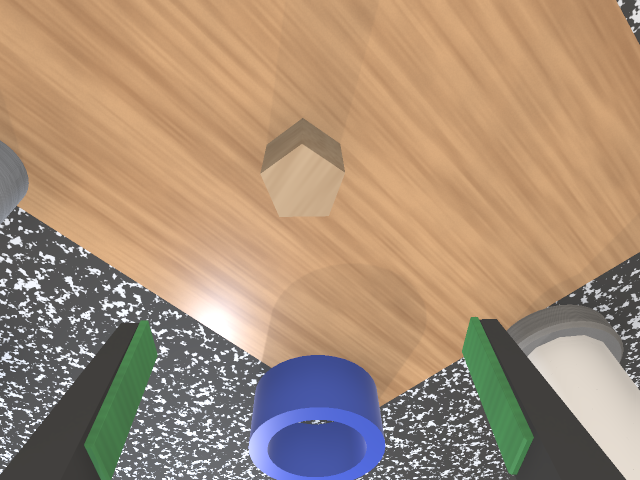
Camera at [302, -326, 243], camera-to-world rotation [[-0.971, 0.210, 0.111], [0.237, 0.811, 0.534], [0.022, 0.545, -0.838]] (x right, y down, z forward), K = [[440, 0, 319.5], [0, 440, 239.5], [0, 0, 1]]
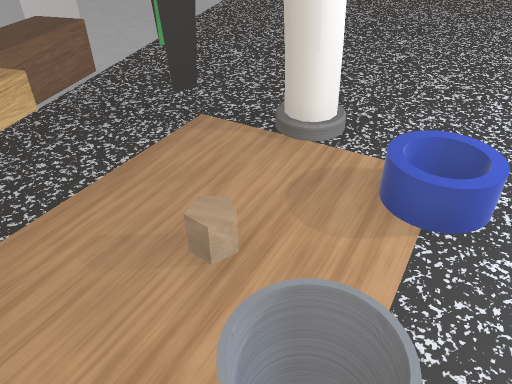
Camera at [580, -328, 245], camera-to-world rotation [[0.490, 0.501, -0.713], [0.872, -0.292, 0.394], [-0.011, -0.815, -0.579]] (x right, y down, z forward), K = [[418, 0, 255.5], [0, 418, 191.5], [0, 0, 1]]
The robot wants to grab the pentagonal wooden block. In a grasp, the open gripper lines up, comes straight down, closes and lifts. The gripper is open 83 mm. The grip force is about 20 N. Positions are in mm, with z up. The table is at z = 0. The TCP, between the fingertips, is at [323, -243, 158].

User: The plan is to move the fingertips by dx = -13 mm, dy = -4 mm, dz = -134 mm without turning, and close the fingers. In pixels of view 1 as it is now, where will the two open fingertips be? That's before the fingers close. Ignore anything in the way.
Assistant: [251, 134] and [413, 134]

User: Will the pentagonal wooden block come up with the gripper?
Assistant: No.

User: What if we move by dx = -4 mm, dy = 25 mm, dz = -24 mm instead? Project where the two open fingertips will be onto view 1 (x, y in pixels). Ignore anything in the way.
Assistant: [218, 336] and [461, 333]

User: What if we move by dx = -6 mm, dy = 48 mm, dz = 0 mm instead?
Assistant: [237, 436] and [494, 432]

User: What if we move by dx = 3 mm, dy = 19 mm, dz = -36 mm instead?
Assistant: [198, 302] and [429, 300]

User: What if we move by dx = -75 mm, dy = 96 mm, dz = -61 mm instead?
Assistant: [426, 354] and [596, 352]

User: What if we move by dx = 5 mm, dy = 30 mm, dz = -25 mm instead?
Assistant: [199, 347] and [435, 344]

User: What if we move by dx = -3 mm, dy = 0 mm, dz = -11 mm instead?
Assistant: [175, 306] and [465, 303]

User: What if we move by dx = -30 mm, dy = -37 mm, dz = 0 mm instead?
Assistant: [210, 189] and [597, 187]
